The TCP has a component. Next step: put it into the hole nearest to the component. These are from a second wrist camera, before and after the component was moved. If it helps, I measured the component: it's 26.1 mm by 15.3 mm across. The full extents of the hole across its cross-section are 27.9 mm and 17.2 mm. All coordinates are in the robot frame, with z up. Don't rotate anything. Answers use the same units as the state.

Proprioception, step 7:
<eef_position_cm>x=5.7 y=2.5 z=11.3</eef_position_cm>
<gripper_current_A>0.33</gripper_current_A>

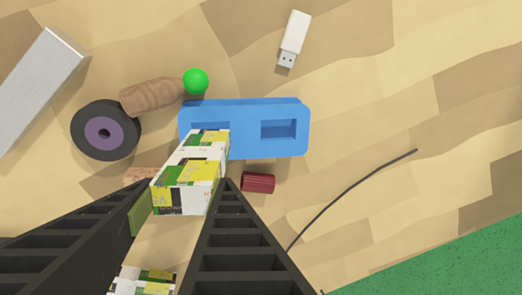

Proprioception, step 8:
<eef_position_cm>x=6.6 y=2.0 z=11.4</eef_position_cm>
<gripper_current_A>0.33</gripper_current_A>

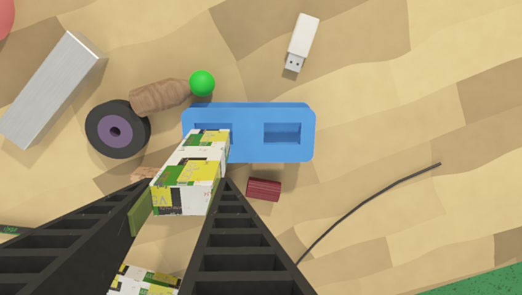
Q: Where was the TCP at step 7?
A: x=5.7 y=2.5 z=11.3
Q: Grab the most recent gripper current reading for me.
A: 0.33 A
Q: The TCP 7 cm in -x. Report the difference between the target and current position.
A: x=-7.0 y=0.0 z=0.0
